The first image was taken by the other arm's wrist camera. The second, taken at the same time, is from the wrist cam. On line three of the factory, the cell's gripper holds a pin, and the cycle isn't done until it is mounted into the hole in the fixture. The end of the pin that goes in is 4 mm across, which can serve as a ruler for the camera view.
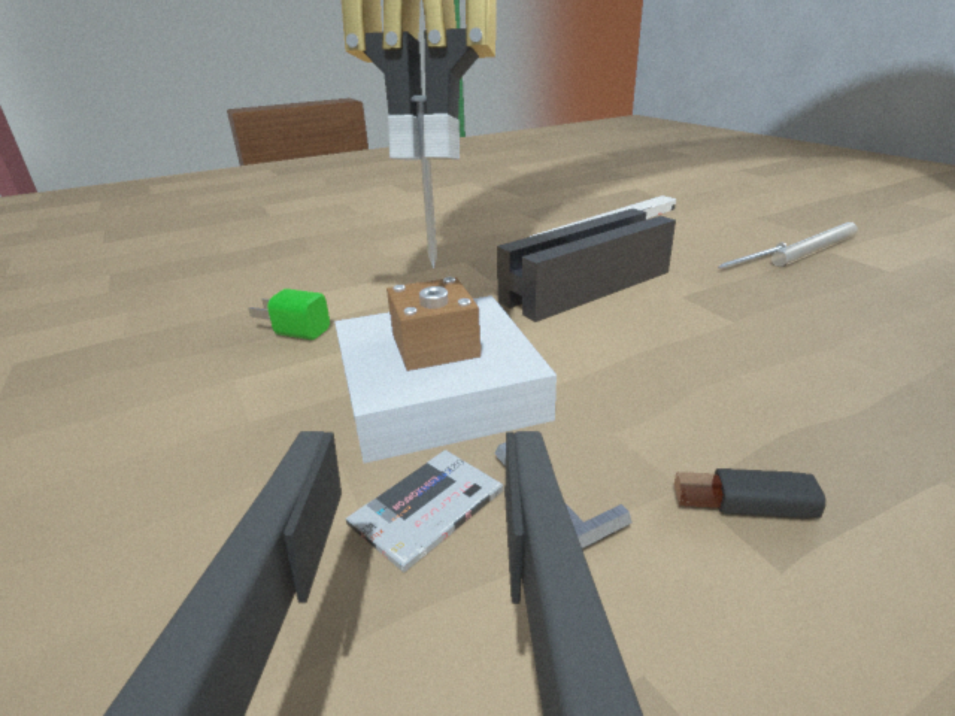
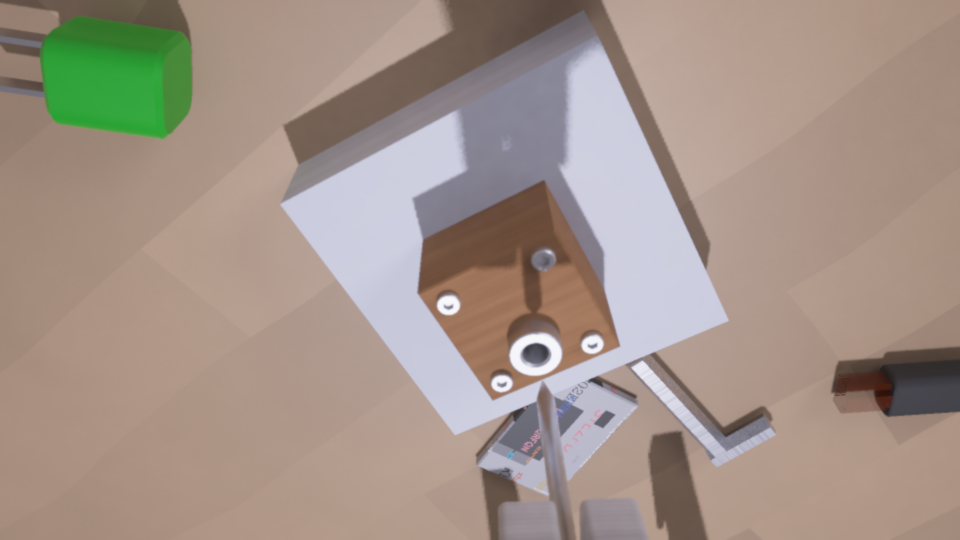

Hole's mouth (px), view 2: [535, 355]
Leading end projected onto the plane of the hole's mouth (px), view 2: [539, 352]

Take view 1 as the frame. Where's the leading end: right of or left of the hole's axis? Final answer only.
Right

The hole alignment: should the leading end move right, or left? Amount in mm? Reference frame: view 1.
Left, 1.0 mm

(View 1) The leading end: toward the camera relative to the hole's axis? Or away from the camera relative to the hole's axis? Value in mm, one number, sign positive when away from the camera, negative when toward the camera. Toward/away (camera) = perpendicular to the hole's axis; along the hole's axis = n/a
0.6

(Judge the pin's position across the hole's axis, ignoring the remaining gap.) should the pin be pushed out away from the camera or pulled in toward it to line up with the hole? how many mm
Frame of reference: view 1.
pulled in toward the camera, 0.6 mm

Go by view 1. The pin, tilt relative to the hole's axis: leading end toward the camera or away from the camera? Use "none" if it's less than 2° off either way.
none
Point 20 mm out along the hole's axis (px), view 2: [542, 411]
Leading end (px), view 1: [433, 268]
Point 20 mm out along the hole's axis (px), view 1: [429, 249]
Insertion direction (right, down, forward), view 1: [0.04, 0.86, 0.51]
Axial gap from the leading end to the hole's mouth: 11.1 mm
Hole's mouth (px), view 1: [433, 291]
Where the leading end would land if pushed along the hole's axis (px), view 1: [435, 291]
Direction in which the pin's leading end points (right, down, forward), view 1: [0.03, 0.86, 0.51]
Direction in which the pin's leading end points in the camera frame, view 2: [-0.02, -0.52, 0.85]
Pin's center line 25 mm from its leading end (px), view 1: [429, 213]
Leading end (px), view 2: [542, 381]
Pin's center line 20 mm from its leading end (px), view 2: [551, 444]
